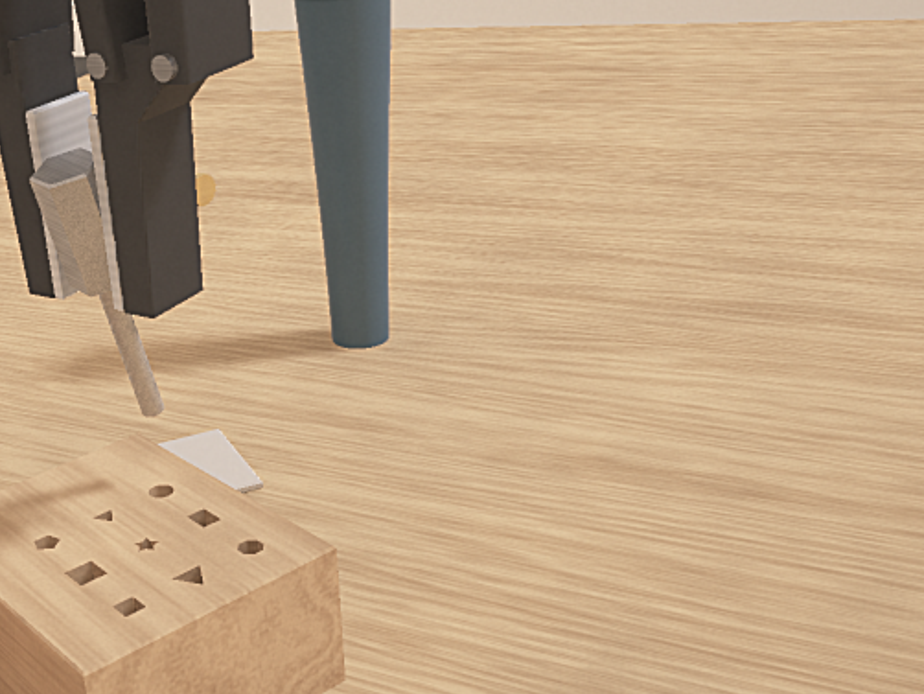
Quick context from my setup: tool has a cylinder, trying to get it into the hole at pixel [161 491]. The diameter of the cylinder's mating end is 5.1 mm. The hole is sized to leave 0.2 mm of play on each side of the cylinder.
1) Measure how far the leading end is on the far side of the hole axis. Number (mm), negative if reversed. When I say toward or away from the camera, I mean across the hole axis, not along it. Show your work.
Leading end at (153, 409), hole at (161, 491)
Gap along the axis ≈ 16.8 mm
Pushed straight in, it lands at (162, 476)
Its miss has a component of 14.3 px away from the camera
Scale that way ≈ 2.23 px/mm
Offset = 14.3 / 2.23 = 6.4 mm
Final answer: 6.4

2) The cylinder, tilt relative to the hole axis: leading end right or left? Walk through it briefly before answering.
Leading end at (153, 409)
50 mm back along its center line: (82, 214)
If it were straight, that would be at (123, 188)
The difference has a component of 43.6 px left
At about 5.04 px/mm, that's 43.6 / 5.04 = 8.7 mm
Its upper end leans asin(8.7 / 50) = 10° that way, so its leading end points right
Final answer: Right

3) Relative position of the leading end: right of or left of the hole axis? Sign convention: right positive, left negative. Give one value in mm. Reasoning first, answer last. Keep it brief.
Leading end at (153, 409), hole at (161, 491)
Gap along the axis ≈ 16.8 mm
Pushed straight in, it lands at (162, 476)
Its miss has a component of 2.7 px right
Scale that way ≈ 4.52 px/mm
Offset = 2.7 / 4.52 = 0.6 mm
Final answer: 0.6

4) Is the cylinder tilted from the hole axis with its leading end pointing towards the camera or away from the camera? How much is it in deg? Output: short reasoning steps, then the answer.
If it were straight, the cylinder would be seen about 64° from end-on
It's seen about 54° from end-on
Its upper end leans 64 - 54 = 10° towards the camera, so its leading end points away from the camera
Final answer: 10 degrees away
